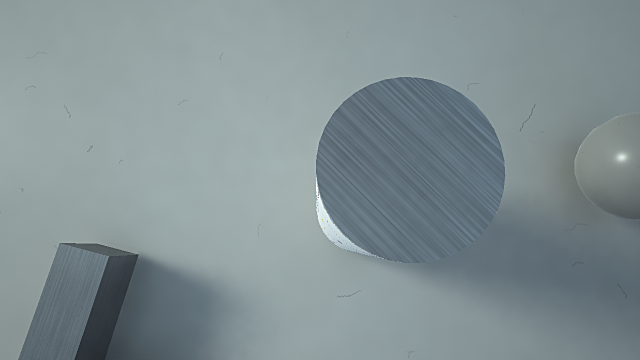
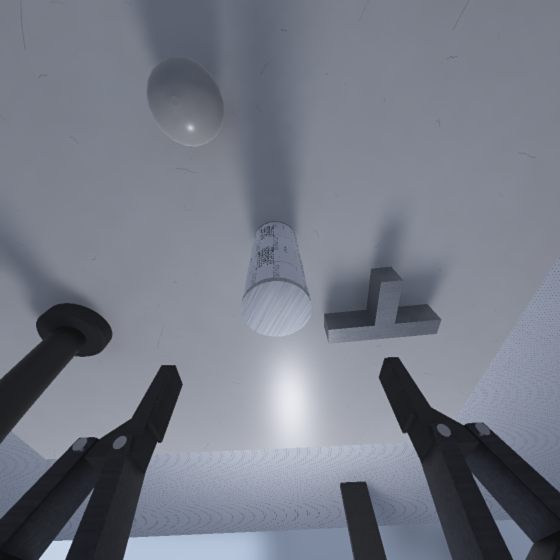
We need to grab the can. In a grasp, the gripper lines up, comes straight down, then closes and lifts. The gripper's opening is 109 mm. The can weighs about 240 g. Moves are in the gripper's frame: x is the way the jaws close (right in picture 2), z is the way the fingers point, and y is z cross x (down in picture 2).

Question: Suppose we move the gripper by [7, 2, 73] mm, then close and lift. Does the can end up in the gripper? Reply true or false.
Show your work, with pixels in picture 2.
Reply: Open fingertips: [219, 297] and [354, 293]
Their height above the table: 117 mm
Way in: clear.
The fingers overlap it by 17 mm from their tips.
Width at the pads: 53 mm
Once gripped, the pads press on it head-on.
Weight: about 240 g
Center of mass: [275, 268], 2 mm horizontally from the middle of where it's gripped
The pads can hold that.
Answer: true

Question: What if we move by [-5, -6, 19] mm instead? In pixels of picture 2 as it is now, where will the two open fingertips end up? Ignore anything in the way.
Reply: [179, 340] and [362, 334]

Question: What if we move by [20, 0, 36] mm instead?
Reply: [228, 327] and [390, 321]
